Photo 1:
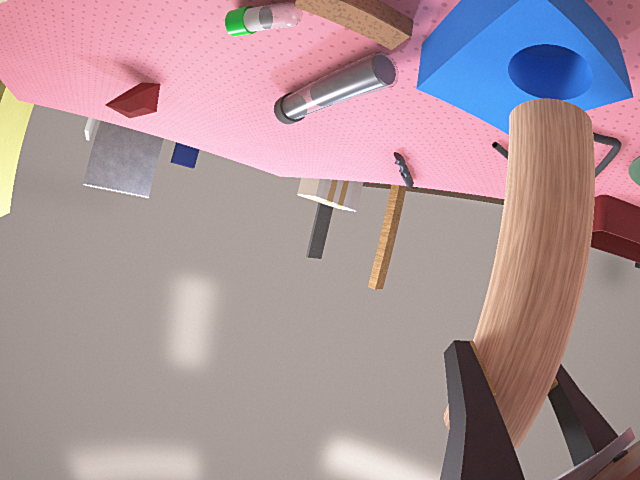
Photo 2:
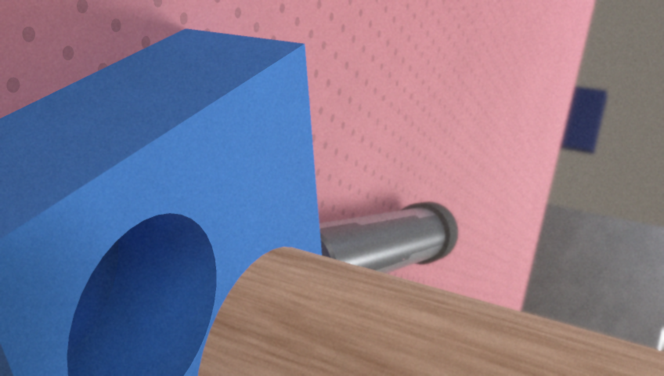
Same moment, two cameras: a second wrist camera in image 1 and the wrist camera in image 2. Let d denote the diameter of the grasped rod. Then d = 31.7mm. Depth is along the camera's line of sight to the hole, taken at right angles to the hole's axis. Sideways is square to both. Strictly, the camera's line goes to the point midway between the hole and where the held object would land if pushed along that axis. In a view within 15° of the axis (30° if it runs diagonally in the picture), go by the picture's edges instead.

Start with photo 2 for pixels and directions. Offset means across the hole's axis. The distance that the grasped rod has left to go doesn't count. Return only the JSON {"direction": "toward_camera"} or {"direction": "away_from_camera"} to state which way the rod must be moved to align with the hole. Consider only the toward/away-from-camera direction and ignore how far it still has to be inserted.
{"direction": "toward_camera"}

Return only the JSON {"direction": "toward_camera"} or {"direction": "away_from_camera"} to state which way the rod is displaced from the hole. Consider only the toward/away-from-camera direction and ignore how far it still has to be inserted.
{"direction": "away_from_camera"}

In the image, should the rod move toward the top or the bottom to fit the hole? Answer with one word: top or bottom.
bottom

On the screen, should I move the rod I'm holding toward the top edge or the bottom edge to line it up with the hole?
bottom

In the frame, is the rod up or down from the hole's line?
It's up from the line in the frame.
